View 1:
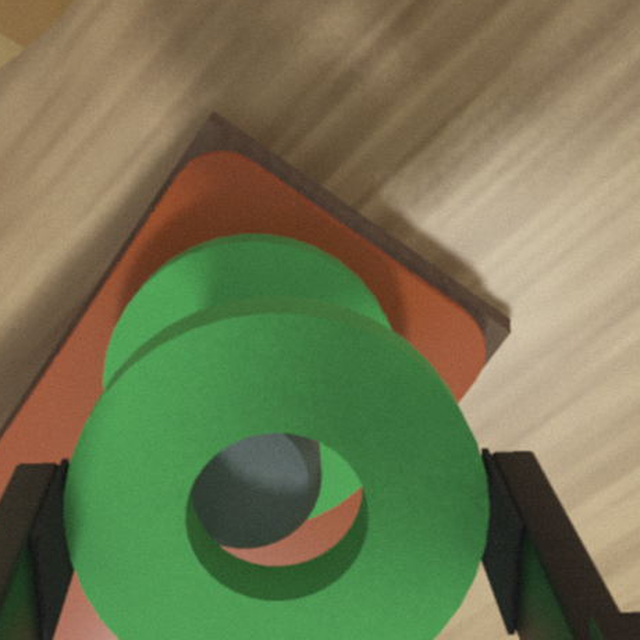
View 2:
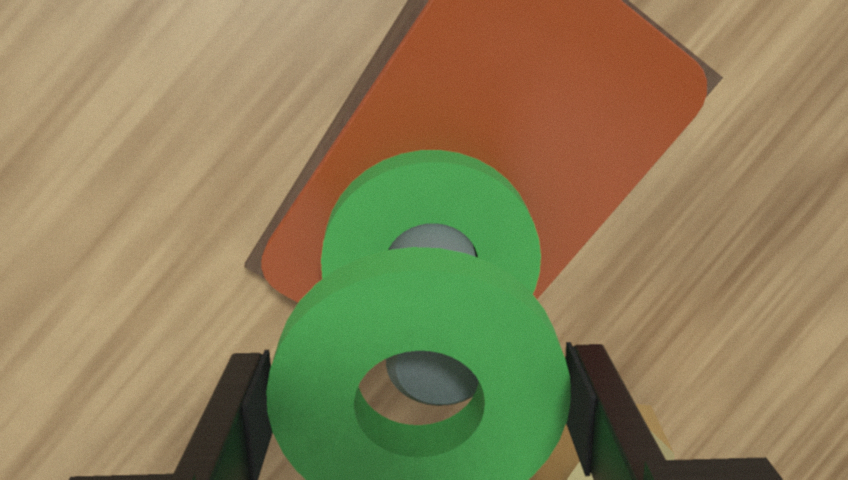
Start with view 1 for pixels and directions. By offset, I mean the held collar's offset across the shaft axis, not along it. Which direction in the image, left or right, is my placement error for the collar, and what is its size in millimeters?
Right, 4.8 mm
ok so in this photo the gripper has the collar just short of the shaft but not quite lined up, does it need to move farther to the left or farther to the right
farther to the left
